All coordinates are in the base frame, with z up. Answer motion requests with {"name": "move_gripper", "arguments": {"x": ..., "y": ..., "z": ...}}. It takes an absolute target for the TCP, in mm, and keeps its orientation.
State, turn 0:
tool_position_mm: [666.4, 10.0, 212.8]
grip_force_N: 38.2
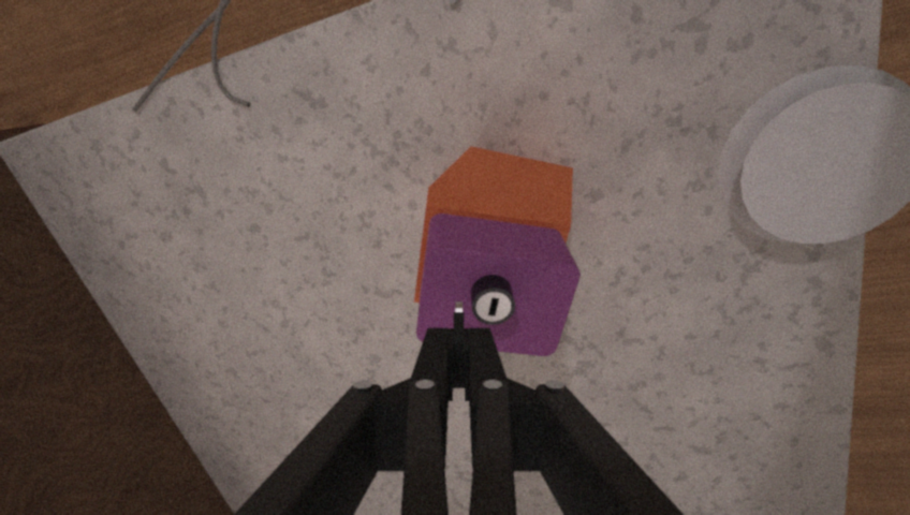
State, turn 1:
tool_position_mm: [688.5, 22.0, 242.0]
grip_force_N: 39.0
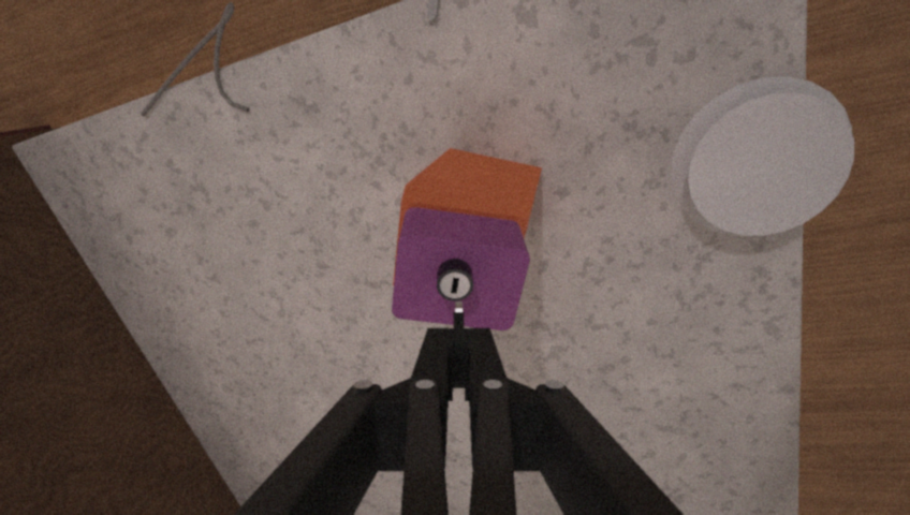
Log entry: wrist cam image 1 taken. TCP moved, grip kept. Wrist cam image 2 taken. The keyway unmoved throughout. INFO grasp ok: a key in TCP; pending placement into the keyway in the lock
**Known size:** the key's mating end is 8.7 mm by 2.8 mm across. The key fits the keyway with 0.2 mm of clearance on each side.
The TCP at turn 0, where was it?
[666.4, 10.0, 212.8]
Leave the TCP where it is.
{"name": "move_gripper", "arguments": {"x": 688.5, "y": 22.0, "z": 242.0}}
